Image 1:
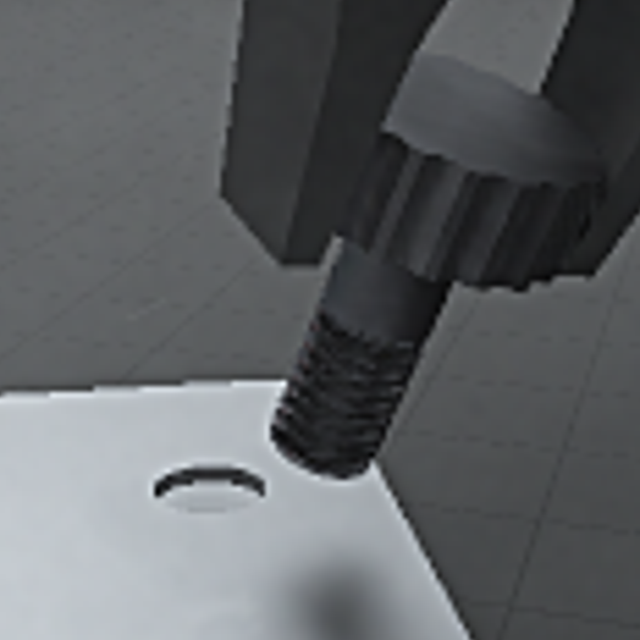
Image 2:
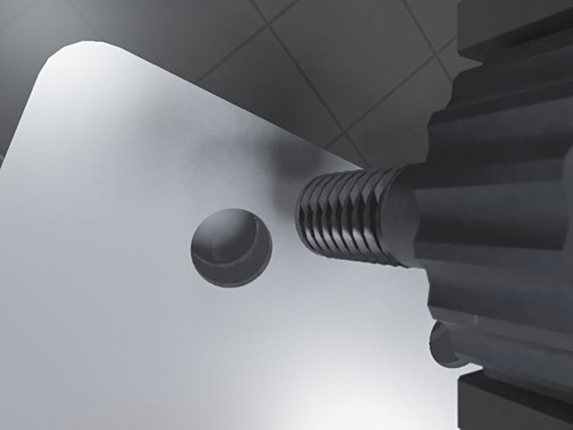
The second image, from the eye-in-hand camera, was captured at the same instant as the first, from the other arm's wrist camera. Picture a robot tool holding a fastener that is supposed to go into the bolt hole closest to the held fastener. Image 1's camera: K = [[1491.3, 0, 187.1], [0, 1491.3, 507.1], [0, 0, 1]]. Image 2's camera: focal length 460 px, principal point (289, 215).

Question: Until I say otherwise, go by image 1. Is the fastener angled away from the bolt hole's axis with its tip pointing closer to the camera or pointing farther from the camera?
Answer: farther

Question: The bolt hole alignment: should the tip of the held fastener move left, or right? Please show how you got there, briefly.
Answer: Tip at (319, 447), bolt hole at (210, 488)
Gap along the axis ≈ 10.7 mm
Pushed straight in, it lands at (318, 515)
Its miss has a component of 108.6 px right
Scale that way ≈ 6.8 px/mm
Offset = 108.6 / 6.8 = 16.0 mm
=> left

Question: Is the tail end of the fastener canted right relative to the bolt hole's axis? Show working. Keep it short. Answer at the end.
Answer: Tip at (319, 447)
50 mm back along its center line: (456, 122)
If it were straight, that would be at (325, 84)
The difference has a component of 126.9 px right
At about 8.09 px/mm, that's 126.9 / 8.09 = 15.7 mm
Its tail end leans asin(15.7 / 50) = 18° that way, so its tip points left
=> yes

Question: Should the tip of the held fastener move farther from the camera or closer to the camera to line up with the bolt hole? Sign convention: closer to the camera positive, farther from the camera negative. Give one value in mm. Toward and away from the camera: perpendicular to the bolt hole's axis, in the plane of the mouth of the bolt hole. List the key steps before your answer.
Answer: Image 1: tip at (319, 447), bolt hole at (210, 488)
Image 2: tip at (327, 215), bolt hole at (232, 248)
Let g be the gap along the axis, d the offset away from image 1's camera, and s the offset to the right in image 1
s ≈ 16.0 mm
In image 1 it looks 5.6 mm out along the axis: 0.91 g + 0.42 d - 0.02 s = 5.6
In image 2 it looks 3.2 mm out along the axis: 0.29 g - 0.83 d - 0.47 s = 3.2
Solving: g = 10.7 mm, d = -9.2 mm
=> -9.2
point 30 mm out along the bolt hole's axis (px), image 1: (206, 296)
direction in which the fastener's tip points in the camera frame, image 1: [-0.28, 0.77, 0.57]
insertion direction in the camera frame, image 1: [0.02, 0.90, 0.43]
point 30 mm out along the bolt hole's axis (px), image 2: (262, 303)
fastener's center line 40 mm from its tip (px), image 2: (540, 215)
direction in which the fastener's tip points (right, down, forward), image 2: [-0.55, 0.00, 0.84]
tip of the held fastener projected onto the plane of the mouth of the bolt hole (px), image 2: (309, 206)
